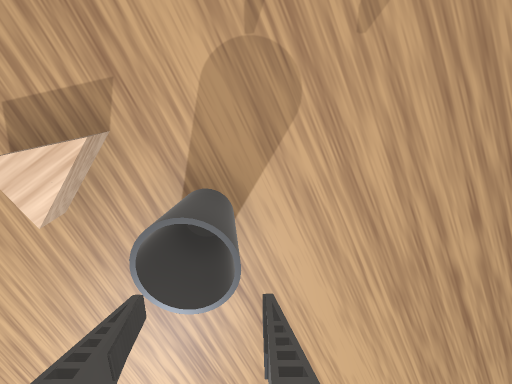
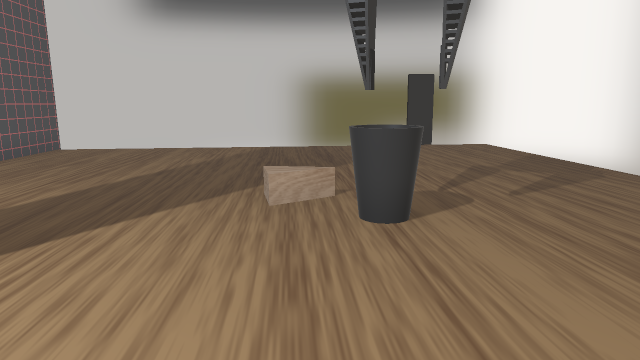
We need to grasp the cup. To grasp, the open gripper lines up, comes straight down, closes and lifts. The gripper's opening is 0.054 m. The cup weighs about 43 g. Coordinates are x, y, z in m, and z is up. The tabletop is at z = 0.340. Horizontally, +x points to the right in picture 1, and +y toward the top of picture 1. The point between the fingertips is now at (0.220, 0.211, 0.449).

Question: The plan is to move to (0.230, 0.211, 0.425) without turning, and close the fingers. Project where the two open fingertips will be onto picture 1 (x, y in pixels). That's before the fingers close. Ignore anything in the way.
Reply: (179, 274) and (279, 273)

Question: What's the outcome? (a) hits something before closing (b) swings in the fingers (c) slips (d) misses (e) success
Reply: d
